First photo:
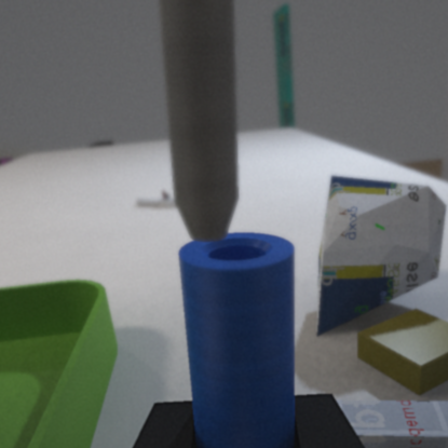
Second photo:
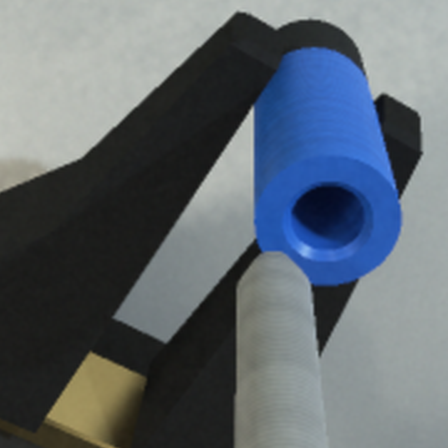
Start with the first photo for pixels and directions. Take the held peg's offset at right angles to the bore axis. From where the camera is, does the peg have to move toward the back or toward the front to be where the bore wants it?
back

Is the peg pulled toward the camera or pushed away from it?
pulled

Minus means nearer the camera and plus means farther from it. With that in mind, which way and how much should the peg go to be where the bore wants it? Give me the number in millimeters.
+5 mm

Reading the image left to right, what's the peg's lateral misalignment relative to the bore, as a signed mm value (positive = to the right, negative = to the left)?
-3 mm

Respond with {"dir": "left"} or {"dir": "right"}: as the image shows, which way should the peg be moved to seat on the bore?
{"dir": "right"}
